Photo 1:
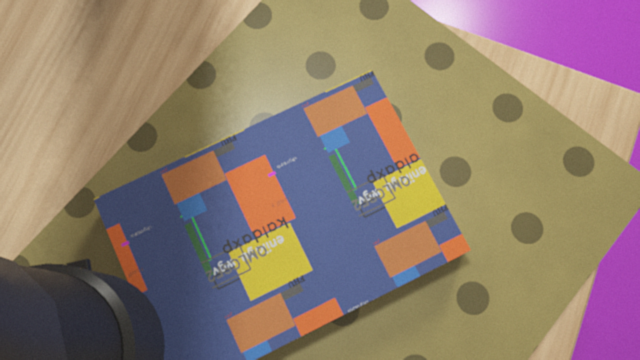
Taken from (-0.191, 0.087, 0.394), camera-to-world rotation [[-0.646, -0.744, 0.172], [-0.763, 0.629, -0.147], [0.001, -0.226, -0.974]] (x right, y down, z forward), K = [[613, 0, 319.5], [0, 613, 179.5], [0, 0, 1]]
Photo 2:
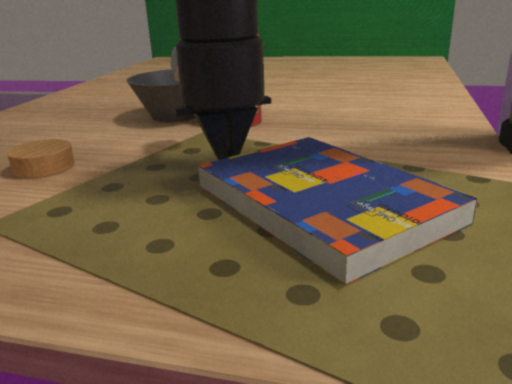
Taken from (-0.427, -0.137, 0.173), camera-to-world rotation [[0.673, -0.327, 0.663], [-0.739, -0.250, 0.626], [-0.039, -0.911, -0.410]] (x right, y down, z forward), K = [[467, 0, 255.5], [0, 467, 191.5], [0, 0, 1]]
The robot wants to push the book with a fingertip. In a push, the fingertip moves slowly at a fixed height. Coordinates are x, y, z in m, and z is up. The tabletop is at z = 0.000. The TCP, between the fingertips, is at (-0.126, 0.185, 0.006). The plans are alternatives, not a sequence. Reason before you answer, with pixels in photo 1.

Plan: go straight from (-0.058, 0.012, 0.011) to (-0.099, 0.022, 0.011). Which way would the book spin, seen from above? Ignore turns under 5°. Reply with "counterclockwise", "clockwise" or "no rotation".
Center of mass: (281, 226)
Path: (275, 91) to (303, 145)
Looking along the push, its line passes 0.035 m left of the center of mass.
Pushing on the left turns it clockwise.
Answer: clockwise

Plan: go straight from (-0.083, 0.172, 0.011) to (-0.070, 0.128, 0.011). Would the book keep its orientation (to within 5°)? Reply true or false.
Center of mass: (281, 226)
Path: (100, 277) to (145, 215)
Looking along the push, its line passes 0.076 m left of the center of mass.
Pushing on the left turns it clockwise.
Answer: false

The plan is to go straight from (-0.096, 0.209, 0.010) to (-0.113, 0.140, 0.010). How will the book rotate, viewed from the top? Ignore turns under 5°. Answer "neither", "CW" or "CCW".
Center of mass: (281, 226)
Path: (64, 334) to (172, 281)
Looking along the push, its line passes 0.001 m right of the center of mass.
That leaves almost no lever to turn it.
Answer: neither

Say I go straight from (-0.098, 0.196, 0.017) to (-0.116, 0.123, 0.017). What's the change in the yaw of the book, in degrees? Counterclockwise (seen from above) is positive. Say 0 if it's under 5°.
Center of mass: (281, 226)
Path: (80, 321) to (194, 266)
The line of the push goes through the center of mass.
That leaves almost no lever to turn it.
Answer: 0
